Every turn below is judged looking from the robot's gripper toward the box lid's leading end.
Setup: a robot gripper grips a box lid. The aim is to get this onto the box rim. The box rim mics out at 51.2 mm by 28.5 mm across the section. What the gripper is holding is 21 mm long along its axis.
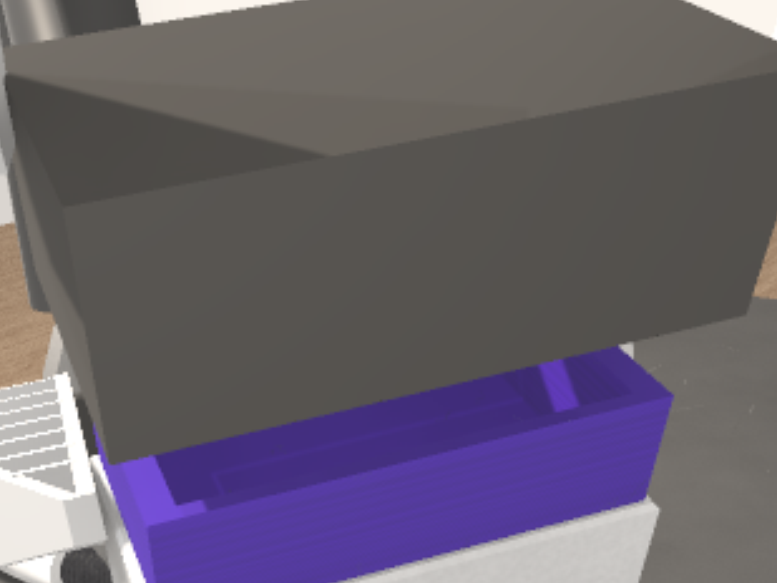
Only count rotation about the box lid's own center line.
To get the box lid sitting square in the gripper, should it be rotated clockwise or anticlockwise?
clockwise
